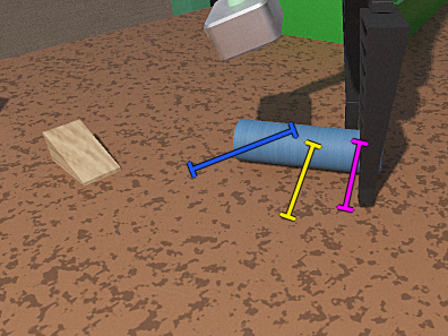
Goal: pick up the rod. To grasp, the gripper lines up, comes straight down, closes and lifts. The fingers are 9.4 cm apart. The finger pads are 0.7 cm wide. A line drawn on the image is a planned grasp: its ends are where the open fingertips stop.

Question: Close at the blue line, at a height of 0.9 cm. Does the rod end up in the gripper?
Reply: No
